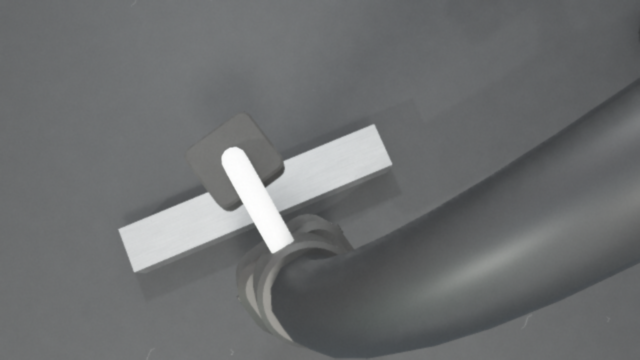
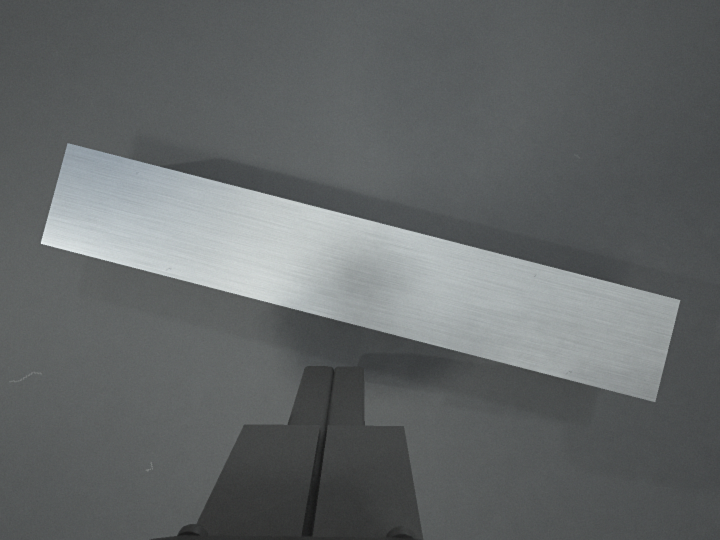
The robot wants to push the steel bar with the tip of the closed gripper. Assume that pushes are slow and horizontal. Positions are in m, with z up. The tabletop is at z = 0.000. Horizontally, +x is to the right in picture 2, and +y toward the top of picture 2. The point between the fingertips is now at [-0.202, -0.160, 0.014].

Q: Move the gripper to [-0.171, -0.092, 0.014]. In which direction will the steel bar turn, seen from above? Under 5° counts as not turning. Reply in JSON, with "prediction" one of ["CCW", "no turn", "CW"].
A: {"prediction": "CCW"}

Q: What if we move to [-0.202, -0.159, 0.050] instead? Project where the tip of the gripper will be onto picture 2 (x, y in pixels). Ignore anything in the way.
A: [325, 410]
